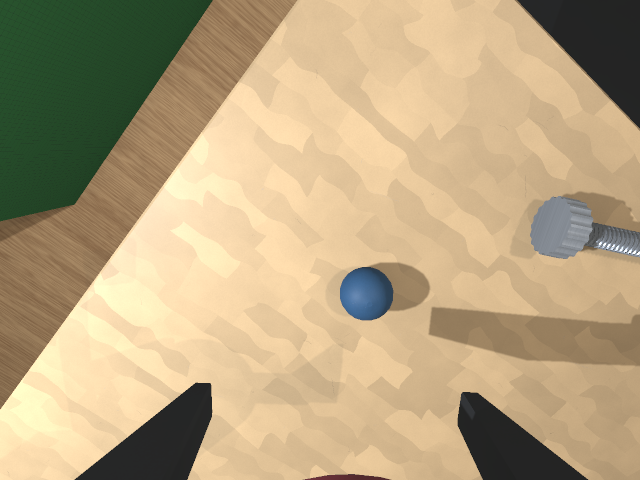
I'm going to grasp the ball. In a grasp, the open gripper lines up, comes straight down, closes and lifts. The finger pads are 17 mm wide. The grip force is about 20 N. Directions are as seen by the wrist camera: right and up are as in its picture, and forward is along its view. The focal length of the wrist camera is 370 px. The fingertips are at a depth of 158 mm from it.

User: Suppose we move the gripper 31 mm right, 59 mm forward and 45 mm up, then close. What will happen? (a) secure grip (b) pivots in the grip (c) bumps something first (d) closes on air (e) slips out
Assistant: d

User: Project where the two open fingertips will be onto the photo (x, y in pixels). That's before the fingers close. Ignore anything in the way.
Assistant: (293, 278) and (473, 285)

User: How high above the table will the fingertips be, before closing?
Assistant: 45 mm
